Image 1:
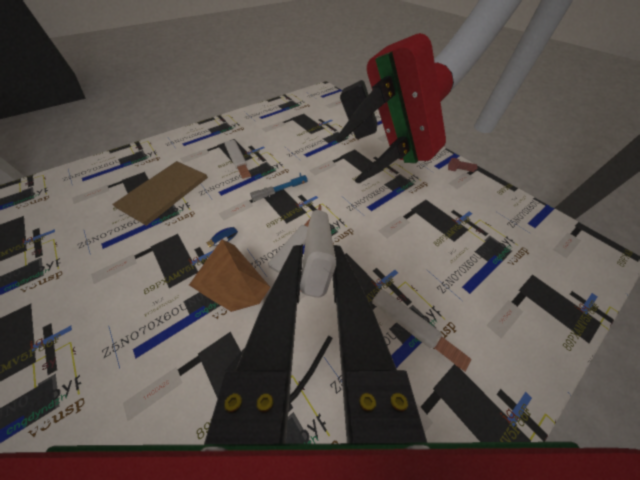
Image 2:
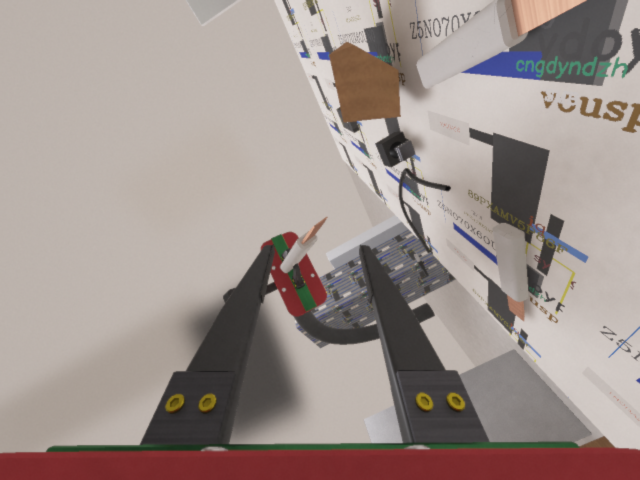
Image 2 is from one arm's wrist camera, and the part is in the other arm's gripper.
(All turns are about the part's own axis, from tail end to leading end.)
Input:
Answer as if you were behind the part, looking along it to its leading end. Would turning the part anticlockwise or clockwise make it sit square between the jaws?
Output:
anticlockwise

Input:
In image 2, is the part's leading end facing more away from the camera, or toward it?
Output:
toward

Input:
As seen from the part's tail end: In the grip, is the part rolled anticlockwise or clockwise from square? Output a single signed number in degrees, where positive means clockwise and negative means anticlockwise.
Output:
+15
